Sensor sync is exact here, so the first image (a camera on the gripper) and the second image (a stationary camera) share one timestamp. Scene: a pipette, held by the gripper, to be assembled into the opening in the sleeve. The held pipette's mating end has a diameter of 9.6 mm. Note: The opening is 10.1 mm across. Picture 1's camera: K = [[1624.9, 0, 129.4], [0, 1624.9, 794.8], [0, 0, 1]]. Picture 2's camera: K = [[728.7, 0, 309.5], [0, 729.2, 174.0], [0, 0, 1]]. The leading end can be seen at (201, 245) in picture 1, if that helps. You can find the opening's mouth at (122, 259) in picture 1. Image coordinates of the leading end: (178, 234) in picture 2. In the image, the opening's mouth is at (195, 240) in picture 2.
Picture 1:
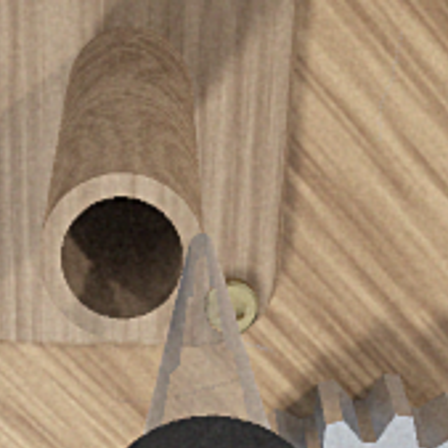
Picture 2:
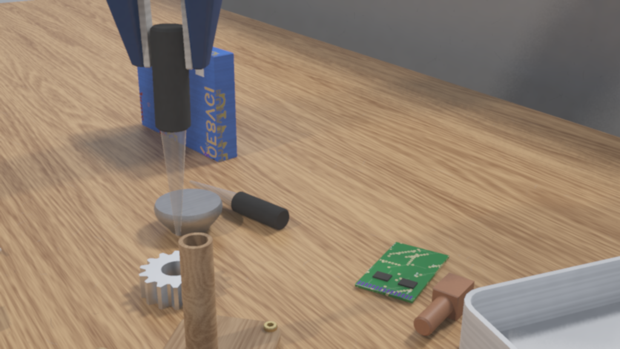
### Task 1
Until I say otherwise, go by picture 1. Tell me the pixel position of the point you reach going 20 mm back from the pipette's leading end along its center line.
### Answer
(204, 344)
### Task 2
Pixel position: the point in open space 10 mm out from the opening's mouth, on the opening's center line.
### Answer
(120, 302)
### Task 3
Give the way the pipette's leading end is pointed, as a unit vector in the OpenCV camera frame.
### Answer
[0.03, -0.62, 0.79]
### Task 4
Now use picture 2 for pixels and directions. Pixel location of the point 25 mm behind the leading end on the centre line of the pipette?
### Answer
(175, 176)
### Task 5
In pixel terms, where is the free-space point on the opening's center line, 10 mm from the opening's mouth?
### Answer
(194, 218)
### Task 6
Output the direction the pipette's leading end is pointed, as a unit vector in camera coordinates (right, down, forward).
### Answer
[-0.03, 0.93, 0.37]
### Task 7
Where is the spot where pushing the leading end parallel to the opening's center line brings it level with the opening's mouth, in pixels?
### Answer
(178, 241)
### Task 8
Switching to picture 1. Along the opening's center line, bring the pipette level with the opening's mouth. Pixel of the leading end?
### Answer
(200, 233)
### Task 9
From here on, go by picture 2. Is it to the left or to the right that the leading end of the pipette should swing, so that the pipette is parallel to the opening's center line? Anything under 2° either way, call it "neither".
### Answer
neither
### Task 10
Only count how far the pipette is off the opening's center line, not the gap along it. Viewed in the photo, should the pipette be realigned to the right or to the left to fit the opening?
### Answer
Right
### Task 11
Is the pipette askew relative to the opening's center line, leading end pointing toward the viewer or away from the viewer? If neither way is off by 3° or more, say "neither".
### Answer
neither
